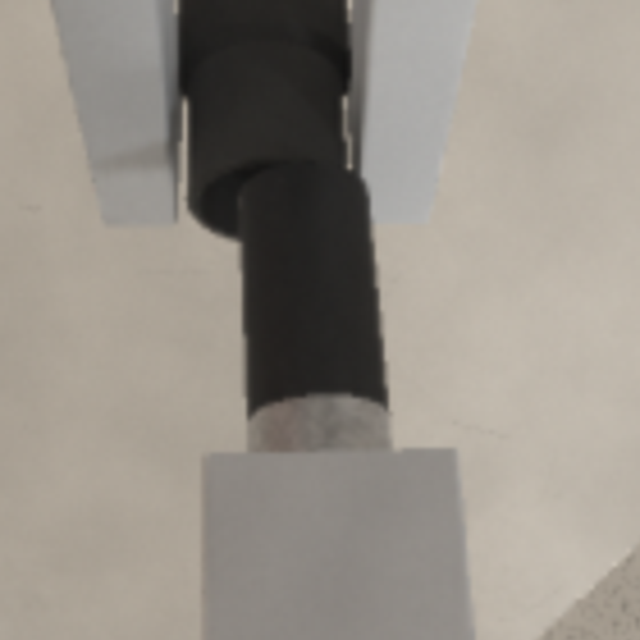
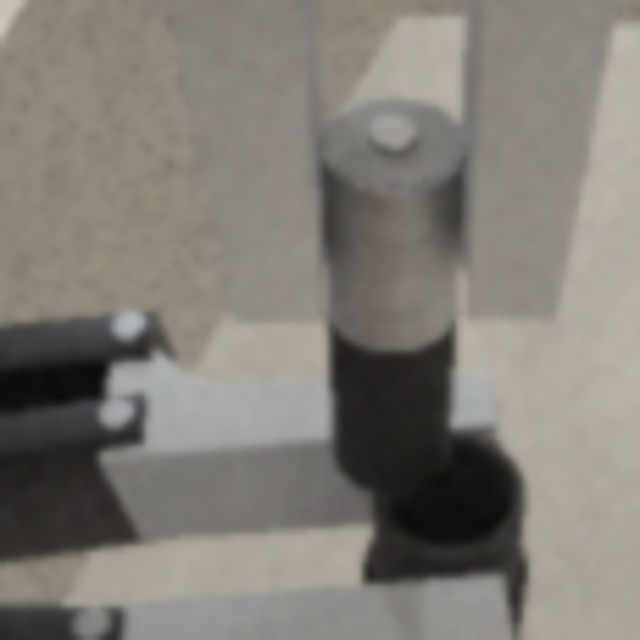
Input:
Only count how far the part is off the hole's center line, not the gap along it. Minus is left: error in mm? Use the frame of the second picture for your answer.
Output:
-7 mm
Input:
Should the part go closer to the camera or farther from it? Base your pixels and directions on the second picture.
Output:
Closer
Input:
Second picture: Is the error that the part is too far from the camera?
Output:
Yes
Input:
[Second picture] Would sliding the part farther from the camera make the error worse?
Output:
Yes
